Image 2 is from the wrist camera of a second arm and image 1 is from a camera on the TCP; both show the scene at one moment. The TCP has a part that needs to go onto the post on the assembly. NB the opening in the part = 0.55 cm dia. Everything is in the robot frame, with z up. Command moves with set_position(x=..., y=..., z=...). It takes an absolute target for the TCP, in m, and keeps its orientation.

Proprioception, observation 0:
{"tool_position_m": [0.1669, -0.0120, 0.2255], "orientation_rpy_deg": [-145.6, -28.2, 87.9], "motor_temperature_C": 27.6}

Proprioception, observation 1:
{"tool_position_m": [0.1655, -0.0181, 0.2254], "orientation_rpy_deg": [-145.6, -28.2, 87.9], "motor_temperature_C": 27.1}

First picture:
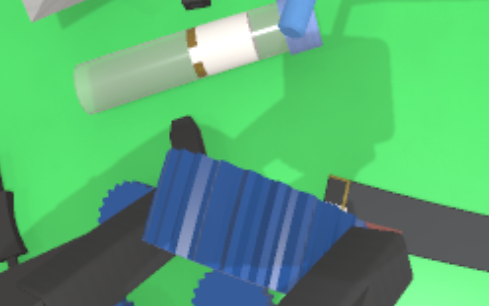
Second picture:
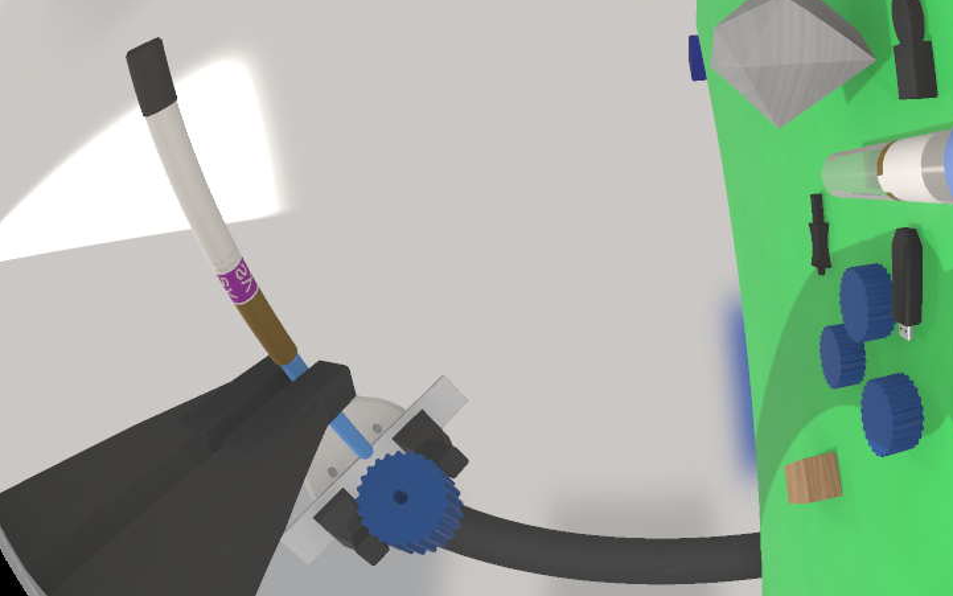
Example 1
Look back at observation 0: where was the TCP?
[0.1669, -0.0120, 0.2255]
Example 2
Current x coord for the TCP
0.1655
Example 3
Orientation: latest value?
[-145.6, -28.2, 87.9]
